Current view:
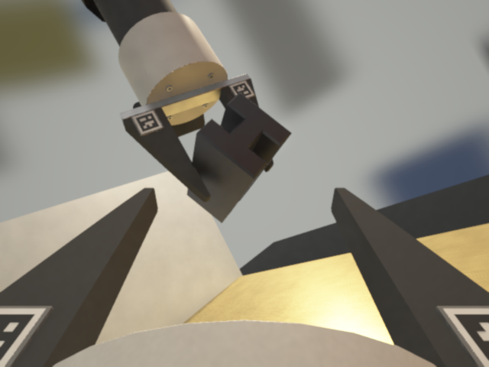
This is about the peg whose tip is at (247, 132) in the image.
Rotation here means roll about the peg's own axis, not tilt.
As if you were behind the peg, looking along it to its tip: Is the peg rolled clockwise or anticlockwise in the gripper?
clockwise
